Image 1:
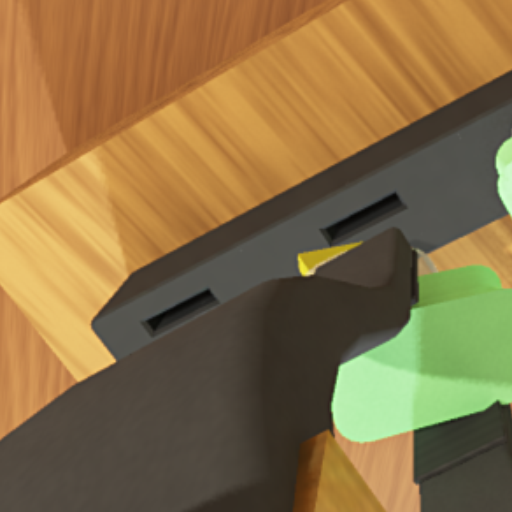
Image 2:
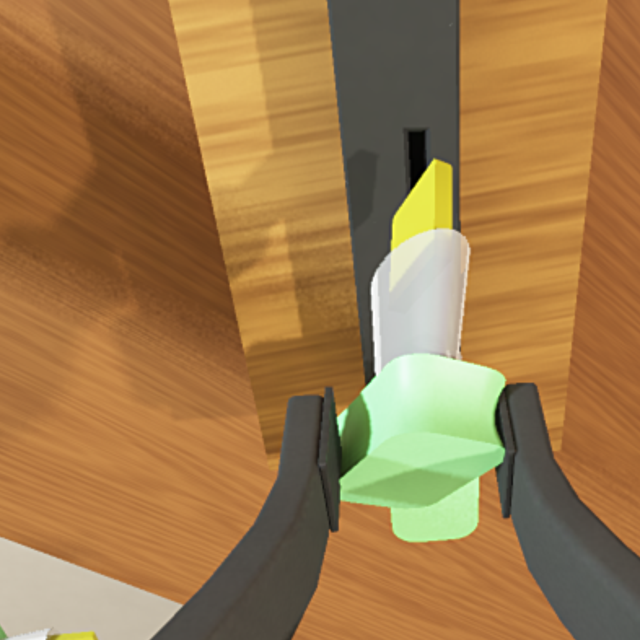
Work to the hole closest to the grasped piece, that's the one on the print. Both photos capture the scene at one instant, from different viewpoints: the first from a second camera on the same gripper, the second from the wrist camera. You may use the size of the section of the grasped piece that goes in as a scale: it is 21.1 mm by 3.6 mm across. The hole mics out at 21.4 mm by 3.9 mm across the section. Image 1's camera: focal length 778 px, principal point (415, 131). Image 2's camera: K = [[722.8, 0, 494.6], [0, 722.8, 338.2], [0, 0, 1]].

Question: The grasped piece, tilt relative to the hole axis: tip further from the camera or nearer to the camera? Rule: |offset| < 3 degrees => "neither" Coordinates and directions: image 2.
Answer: nearer
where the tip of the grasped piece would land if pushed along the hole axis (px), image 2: (418, 163)

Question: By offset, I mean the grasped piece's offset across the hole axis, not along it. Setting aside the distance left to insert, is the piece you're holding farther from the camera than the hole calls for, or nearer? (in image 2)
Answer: Nearer

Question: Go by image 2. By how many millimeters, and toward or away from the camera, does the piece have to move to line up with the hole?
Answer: 3.5 mm away from the camera.

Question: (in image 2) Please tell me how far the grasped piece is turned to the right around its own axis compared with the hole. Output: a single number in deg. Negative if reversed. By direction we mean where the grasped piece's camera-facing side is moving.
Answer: 27

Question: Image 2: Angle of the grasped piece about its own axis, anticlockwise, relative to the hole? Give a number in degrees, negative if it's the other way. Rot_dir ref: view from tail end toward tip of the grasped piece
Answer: -27
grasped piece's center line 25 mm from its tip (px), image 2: (418, 291)
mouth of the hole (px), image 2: (418, 178)
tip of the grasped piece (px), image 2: (421, 191)
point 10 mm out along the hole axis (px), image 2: (420, 195)

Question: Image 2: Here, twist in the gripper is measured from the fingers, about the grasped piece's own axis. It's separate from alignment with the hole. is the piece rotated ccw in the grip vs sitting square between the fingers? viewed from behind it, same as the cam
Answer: no
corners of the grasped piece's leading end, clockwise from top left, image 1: (299, 253), (381, 238), (382, 251), (300, 267)
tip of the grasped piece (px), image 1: (341, 252)
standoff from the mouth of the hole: 15.8 mm

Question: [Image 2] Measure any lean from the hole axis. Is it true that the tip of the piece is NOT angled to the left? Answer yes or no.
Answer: yes
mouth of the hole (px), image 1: (363, 218)
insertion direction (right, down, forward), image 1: [0.07, -0.32, 0.95]
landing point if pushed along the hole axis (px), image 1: (351, 224)
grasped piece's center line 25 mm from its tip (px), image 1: (372, 288)
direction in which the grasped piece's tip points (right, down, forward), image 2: [-0.03, -0.87, 0.50]
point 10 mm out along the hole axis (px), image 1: (357, 235)

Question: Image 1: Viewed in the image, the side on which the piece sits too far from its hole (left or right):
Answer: Left

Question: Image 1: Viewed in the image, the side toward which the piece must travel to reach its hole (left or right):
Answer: Right
